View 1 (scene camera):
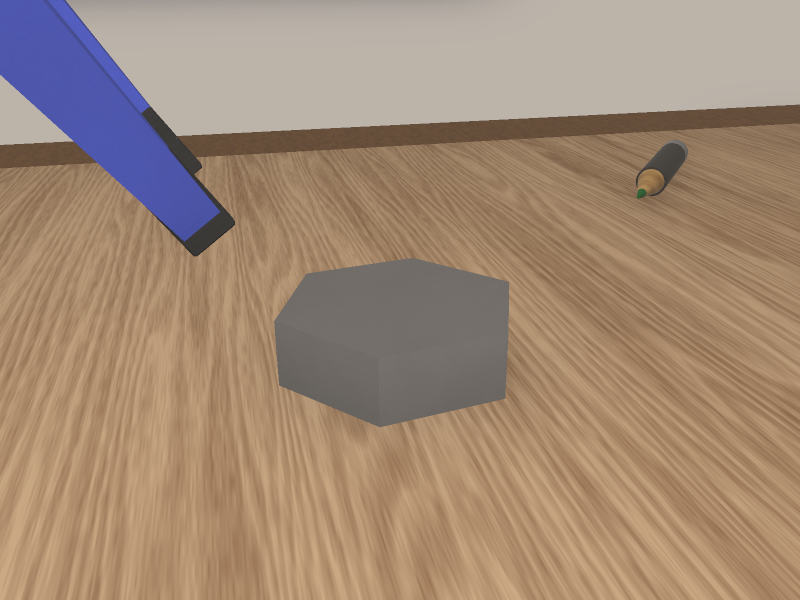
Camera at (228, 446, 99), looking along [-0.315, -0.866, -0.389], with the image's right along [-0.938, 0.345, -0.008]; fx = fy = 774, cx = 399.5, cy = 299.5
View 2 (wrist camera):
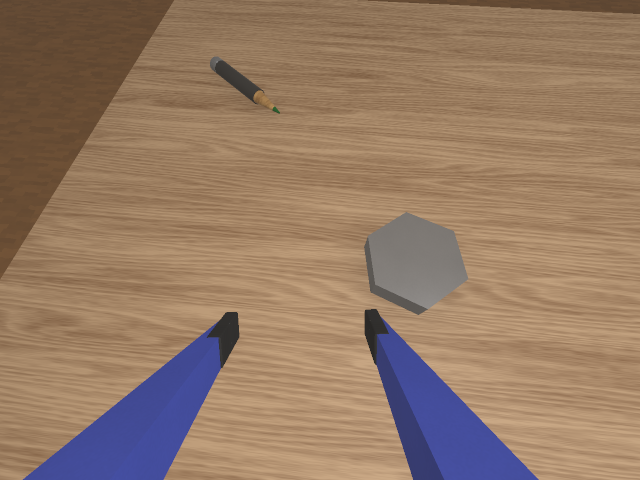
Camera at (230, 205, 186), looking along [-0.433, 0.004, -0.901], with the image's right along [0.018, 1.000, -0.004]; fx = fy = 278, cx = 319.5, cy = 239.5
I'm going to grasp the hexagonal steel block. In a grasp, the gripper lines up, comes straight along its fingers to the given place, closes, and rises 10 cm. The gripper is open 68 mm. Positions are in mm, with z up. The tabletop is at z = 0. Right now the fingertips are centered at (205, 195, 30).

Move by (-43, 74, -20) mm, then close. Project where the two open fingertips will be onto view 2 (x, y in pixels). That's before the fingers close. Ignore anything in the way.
(362, 261) and (463, 259)

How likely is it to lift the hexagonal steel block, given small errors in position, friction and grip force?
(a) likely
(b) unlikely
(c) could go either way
a
